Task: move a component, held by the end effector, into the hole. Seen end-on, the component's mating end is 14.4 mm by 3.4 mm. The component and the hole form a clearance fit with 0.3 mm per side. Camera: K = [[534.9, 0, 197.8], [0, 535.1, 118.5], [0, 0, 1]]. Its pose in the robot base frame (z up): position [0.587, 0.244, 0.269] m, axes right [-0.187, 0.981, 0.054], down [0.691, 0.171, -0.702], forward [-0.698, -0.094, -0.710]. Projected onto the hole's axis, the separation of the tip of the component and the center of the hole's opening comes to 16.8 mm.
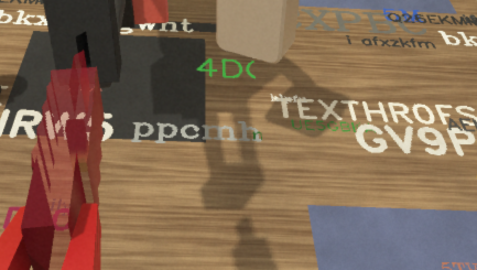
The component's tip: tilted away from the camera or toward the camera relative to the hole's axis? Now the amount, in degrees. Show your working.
If it were straight, the component would be seen about 28° from end-on
It's seen about 29° from end-on
Its back end leans 29 - 28 = 1° away from the camera, so its tip points toward the camera
=> 1 degree toward
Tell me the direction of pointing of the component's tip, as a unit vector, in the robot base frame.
[-0.94, -0.28, -0.19]
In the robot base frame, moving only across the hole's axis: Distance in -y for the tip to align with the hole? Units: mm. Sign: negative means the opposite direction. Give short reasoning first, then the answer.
Move right ≈ -1.0 mm, along [-0.16, 0.94, -0.29]
Move away from the camera ≈ 1.8 mm, along [0.29, -0.24, -0.93]
y: -1.0 × 0.94 + 1.8 × -0.24 = -1.4 mm
=> 1.4
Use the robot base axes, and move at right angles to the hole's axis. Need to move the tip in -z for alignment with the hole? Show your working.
Move right ≈ -1.0 mm, along [-0.16, 0.94, -0.29]
Move away from the camera ≈ 1.8 mm, along [0.29, -0.24, -0.93]
z: -1.0 × -0.29 + 1.8 × -0.93 = -1.4 mm
=> Yes
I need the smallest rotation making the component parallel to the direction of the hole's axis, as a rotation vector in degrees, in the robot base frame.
[1, -2, -3]
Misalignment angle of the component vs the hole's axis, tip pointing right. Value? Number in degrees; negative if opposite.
-3
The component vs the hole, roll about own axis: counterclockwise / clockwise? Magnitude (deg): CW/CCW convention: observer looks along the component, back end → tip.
0 degrees
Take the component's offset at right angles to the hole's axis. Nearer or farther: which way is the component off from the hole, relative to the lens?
Nearer
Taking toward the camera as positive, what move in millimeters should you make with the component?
-1.8 mm
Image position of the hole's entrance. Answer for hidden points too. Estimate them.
(83, 51)
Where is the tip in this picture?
(81, 69)
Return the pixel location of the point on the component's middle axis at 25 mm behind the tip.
(76, 112)
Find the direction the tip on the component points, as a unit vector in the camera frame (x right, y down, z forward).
[-0.11, -0.56, 0.82]
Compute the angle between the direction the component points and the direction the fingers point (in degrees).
7
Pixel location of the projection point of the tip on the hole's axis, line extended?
(77, 73)
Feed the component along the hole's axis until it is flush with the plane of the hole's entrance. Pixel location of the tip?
(87, 47)
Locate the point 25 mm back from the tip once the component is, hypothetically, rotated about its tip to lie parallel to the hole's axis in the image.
(71, 108)
